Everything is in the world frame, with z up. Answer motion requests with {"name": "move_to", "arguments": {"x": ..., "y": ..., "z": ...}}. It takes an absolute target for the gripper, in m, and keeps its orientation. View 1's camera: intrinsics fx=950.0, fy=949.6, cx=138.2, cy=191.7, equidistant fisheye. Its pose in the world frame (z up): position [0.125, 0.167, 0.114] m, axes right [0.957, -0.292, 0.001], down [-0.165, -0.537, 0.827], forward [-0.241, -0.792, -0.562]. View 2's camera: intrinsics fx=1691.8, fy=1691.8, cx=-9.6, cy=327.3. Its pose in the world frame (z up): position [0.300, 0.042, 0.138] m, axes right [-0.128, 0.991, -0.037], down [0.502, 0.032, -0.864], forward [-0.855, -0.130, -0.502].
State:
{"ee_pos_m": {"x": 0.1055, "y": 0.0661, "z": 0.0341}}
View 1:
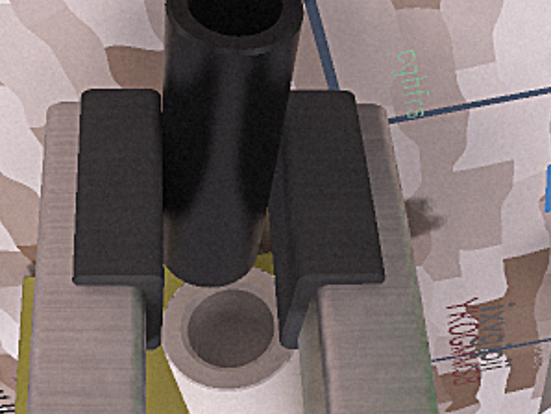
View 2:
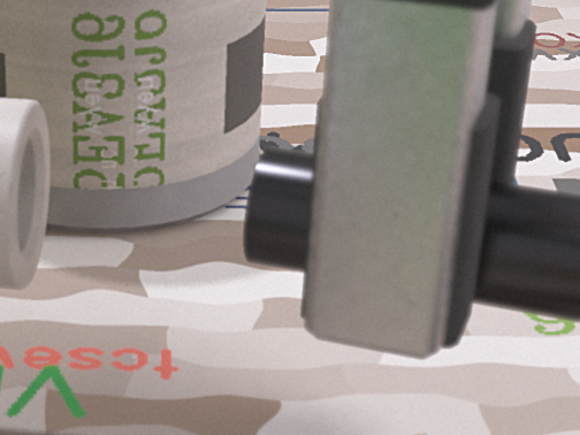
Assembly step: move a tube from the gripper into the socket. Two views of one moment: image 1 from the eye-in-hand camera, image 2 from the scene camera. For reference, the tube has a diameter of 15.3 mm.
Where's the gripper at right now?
{"x": 0.1055, "y": 0.0661, "z": 0.0341}
